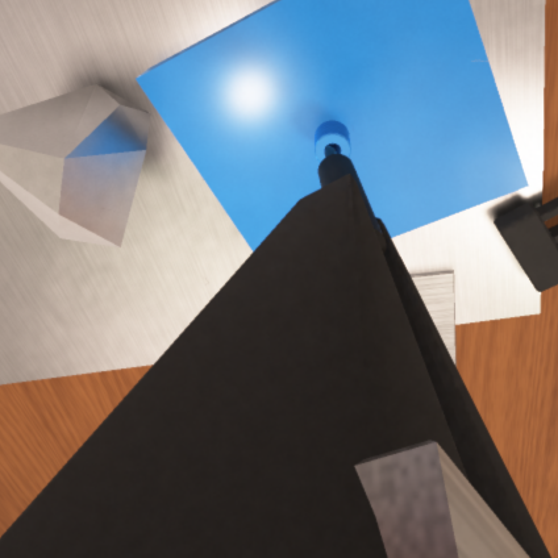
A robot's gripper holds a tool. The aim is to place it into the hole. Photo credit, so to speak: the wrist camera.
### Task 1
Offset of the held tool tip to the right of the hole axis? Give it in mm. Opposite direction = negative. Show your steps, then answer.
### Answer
Leading end at [328, 146], hole at [332, 150]
Gap along the axis ≈ 4.0 mm
Pushed straight in, it lands at [328, 141]
Its miss has a component of 4.3 px to the left
Scale that way ≈ 3.21 px/mm
Offset = 4.3 / 3.21 = 1.3 mm
Answer: -1.3
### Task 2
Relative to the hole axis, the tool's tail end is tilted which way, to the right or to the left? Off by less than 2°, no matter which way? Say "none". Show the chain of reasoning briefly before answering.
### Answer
Leading end at [328, 146]
20 mm back along its center line: [336, 173]
If it were straight, that would be at [329, 177]
The difference has a component of 7.9 px to the right
At about 3.81 px/mm, that's 7.9 / 3.81 = 2.1 mm
Its tail end leans asin(2.1 / 20) = 6° that way, so its leading end points to the left
Answer: Right
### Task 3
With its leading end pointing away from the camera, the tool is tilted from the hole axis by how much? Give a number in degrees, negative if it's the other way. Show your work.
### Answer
If it were straight, the tool would be seen about 24° from end-on
It's seen about 22° from end-on
Its tail end leans 24 - 22 = 2° nearer to the camera, so its leading end points further from the camera
Answer: 2
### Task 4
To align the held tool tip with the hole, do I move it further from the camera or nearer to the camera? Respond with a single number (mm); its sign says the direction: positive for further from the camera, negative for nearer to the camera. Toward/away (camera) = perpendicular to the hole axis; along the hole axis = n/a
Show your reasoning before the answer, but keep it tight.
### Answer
Leading end at [328, 146], hole at [332, 150]
Gap along the axis ≈ 4.0 mm
Pushed straight in, it lands at [328, 141]
Its miss has a component of 9.9 px nearer to the camera
Scale that way ≈ 2.93 px/mm
Offset = 9.9 / 2.93 = 3.4 mm
Answer: 3.4
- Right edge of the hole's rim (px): [341, 150]
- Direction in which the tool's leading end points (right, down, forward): [-0.07, -0.40, 0.91]
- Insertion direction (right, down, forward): [0.03, -0.46, 0.89]
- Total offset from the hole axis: 3.6 mm
